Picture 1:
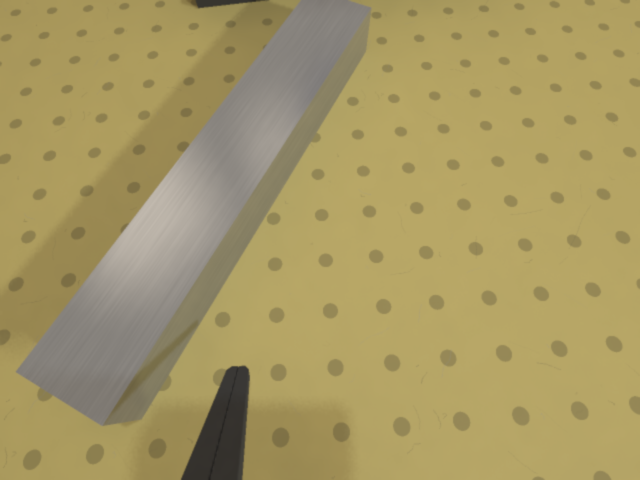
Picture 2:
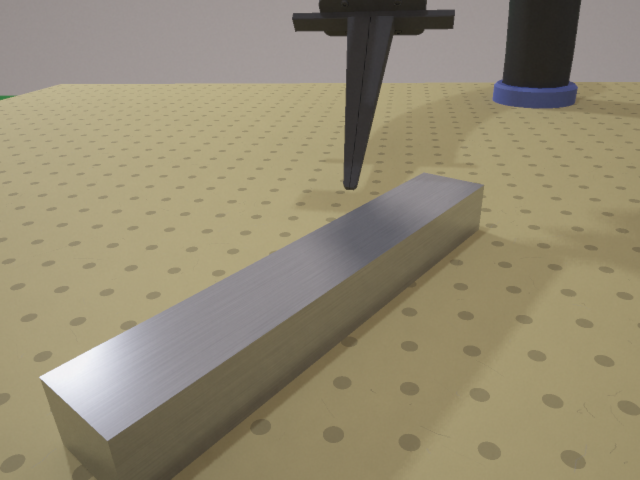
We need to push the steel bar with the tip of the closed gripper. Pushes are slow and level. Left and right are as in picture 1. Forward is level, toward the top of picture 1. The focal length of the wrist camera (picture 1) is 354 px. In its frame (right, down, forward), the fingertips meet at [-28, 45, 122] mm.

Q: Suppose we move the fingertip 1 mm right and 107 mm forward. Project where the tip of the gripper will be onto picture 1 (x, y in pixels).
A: [262, 122]

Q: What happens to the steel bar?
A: It slides along with almost no turn.
